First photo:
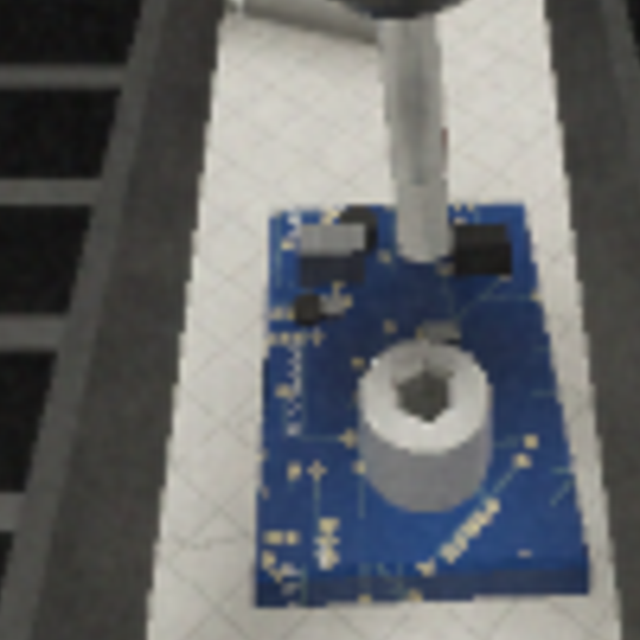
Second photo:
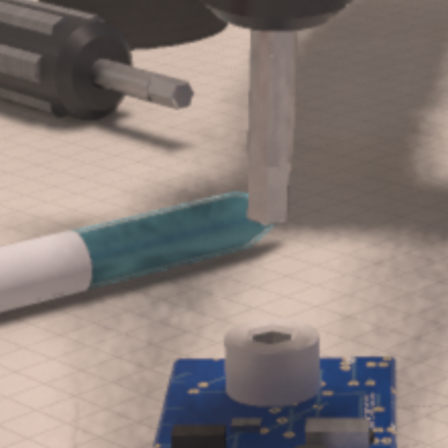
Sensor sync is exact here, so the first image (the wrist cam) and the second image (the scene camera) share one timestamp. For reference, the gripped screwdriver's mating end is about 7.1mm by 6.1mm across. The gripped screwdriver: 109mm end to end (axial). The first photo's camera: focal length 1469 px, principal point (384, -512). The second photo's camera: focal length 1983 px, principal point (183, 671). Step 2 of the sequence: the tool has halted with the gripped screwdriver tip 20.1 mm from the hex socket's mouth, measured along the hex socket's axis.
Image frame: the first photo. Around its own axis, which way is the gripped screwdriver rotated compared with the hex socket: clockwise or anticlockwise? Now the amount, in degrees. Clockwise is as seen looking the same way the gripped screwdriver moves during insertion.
Unclear from this view: probably between 20° clockwise and 9° anticlockwise. I'd look again from closer, or from another side.

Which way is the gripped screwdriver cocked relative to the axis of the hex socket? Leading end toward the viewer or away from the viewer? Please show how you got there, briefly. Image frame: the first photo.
If it were straight, the gripped screwdriver would be seen about 47° from end-on
It's seen about 55° from end-on
Its tail end leans 55 - 47 = 8° away from the viewer, so its leading end points toward the viewer
=> Toward

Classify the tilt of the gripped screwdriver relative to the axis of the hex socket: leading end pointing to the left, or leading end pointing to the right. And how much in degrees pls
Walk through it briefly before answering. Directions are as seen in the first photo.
Leading end at (425, 247)
20 mm back along its center line: (413, 89)
If it were straight, that would be at (425, 103)
The difference has a component of 12.5 px to the left
At about 8.63 px/mm, that's 12.5 / 8.63 = 1.4 mm
Its tail end leans asin(1.4 / 20) = 4° that way, so its leading end points to the right
=> Right, 4°
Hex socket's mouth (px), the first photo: (425, 391)
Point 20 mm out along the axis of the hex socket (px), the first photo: (425, 254)
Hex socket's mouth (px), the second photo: (271, 334)
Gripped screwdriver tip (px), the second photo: (267, 216)
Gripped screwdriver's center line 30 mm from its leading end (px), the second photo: (274, 31)
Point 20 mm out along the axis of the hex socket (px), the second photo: (268, 215)
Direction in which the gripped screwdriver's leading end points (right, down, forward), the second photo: [0.00, 0.78, 0.62]
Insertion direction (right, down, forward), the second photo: [0.05, 0.86, 0.50]
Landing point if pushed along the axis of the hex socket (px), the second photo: (271, 336)
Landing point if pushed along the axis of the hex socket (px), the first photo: (425, 383)

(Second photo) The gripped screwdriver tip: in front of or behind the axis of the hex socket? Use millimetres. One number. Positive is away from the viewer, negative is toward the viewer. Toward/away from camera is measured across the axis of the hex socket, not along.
-1.0
